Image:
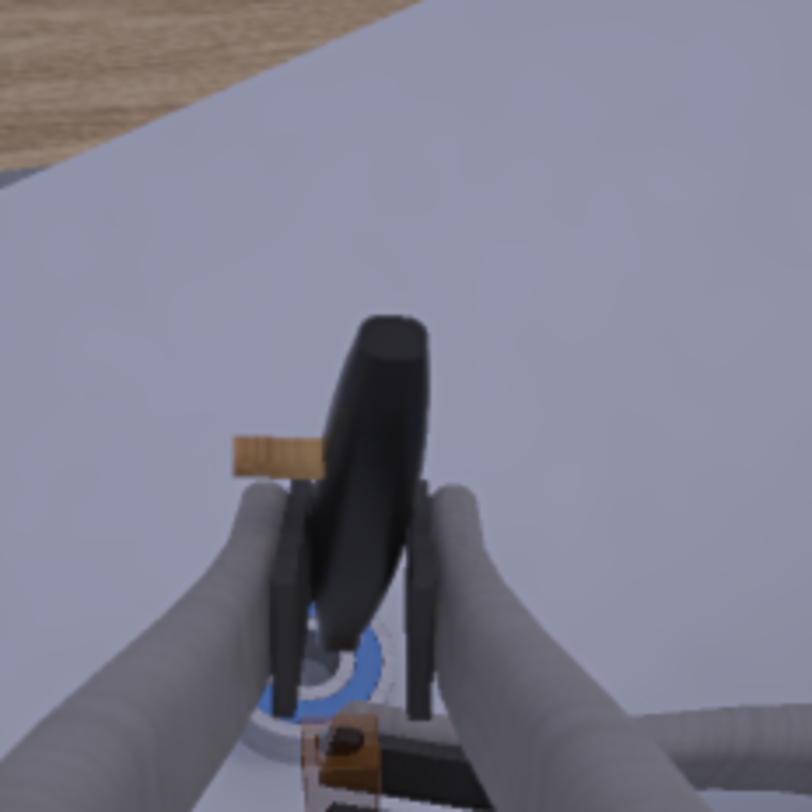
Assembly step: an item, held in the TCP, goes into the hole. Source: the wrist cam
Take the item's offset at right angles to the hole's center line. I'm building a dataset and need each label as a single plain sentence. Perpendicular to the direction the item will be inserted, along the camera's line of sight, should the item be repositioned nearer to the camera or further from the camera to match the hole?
It should be repositioned nearer to the camera.
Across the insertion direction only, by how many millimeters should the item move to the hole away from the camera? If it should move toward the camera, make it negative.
-4.6 mm
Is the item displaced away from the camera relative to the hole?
Yes
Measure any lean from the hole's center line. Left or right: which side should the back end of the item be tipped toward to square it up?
Left
